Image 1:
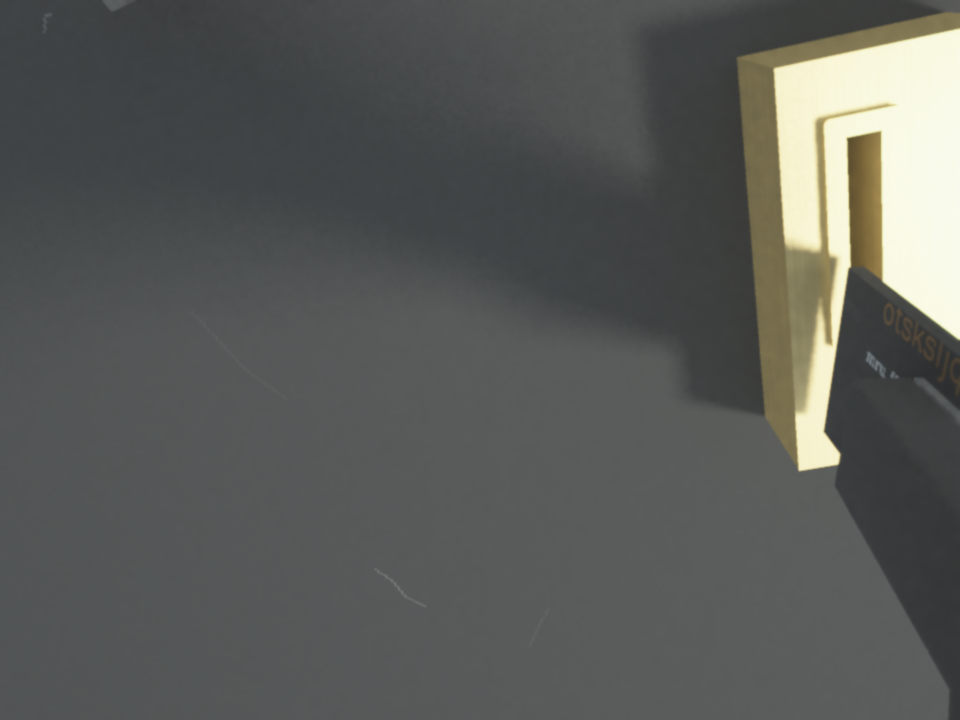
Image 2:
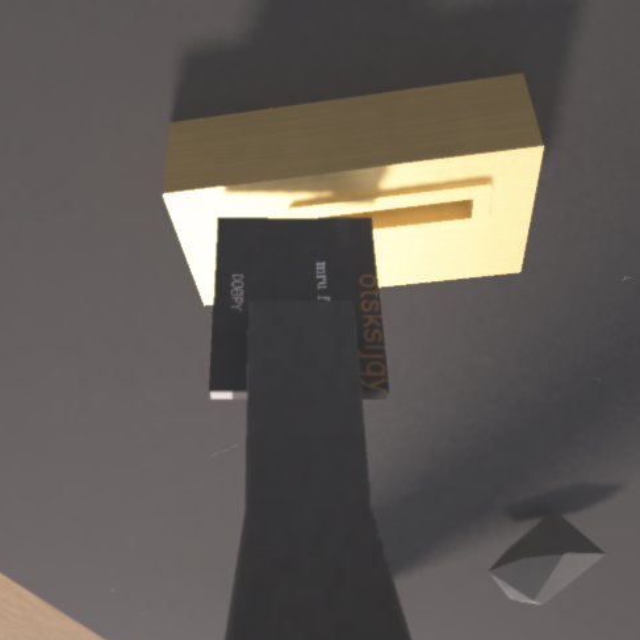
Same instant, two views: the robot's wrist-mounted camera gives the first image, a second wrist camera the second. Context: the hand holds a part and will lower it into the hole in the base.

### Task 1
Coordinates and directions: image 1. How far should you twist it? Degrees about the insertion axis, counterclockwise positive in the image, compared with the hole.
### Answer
+10
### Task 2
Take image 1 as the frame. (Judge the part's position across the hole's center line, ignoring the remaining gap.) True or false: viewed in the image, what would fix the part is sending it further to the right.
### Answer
True
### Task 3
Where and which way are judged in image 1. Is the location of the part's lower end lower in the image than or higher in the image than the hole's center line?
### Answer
lower
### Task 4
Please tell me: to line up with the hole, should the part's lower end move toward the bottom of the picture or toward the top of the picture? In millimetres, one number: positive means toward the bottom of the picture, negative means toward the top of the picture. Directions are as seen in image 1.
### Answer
-15.4
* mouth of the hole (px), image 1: [866, 235]
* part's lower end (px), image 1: [842, 352]
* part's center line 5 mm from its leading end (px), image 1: [857, 368]
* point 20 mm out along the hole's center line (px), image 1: [942, 286]
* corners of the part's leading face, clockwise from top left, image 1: [847, 266], [863, 266], [837, 430], [822, 431]
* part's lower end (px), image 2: [294, 221]
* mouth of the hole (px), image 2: [389, 218]
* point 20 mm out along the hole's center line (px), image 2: [400, 318]
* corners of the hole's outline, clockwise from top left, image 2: [306, 218], [473, 198], [471, 218], [309, 237]
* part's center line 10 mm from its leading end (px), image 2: [295, 270]
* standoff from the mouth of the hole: 2.5 mm
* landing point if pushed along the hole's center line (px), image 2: [293, 209]
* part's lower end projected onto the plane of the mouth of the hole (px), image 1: [835, 345]
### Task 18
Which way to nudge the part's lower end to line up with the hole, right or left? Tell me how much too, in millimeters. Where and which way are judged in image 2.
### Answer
14.9 mm right
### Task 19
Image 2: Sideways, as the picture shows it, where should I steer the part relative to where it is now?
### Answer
Further right
